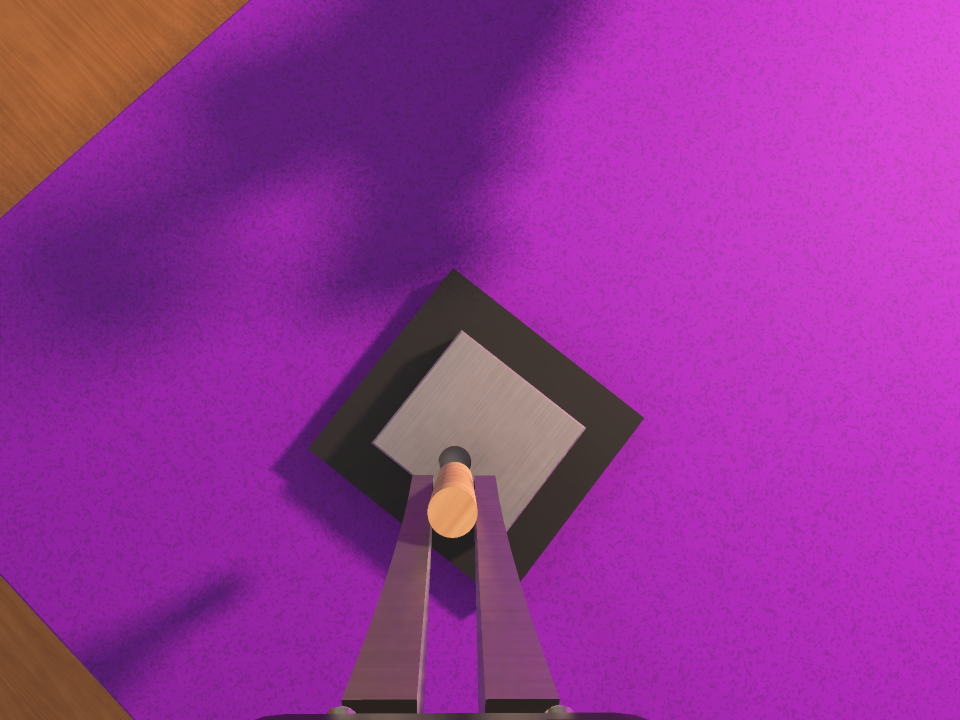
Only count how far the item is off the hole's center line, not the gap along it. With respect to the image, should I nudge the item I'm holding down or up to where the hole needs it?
up
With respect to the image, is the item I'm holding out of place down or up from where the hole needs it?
down
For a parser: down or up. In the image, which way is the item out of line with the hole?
down
